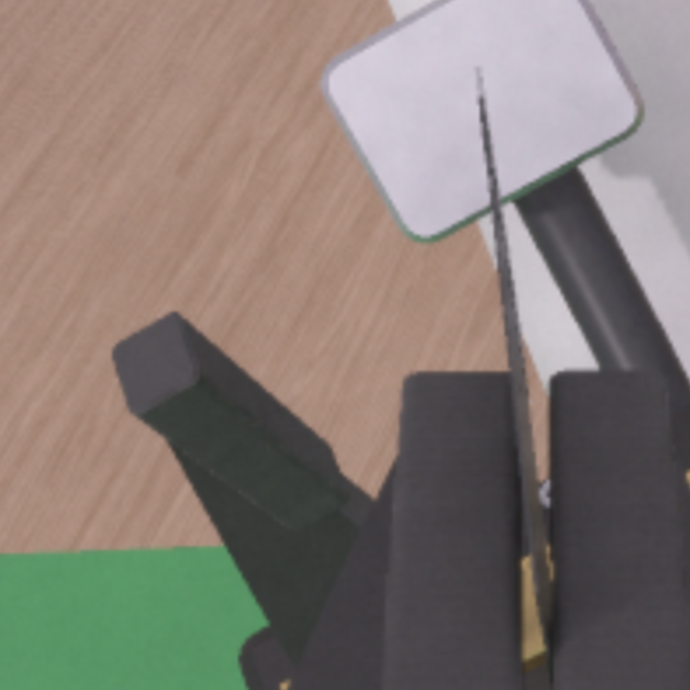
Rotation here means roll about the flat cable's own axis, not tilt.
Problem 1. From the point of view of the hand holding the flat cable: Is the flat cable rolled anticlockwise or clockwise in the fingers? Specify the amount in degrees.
6° anticlockwise

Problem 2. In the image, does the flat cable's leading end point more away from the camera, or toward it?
Away
